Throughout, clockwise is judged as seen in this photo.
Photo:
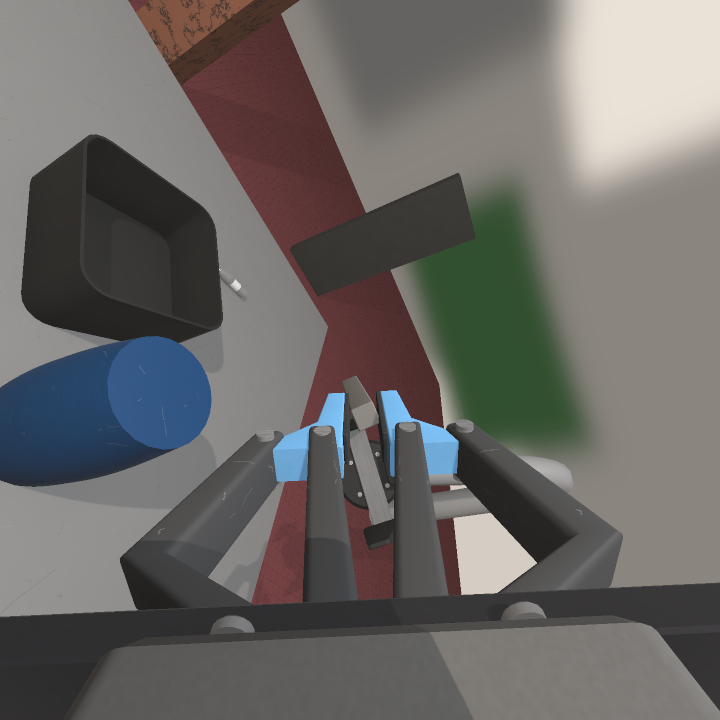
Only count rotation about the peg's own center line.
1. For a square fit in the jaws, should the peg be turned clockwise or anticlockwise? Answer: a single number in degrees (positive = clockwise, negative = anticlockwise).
20

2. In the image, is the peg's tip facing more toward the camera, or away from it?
Away

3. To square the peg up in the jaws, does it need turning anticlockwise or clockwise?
Clockwise
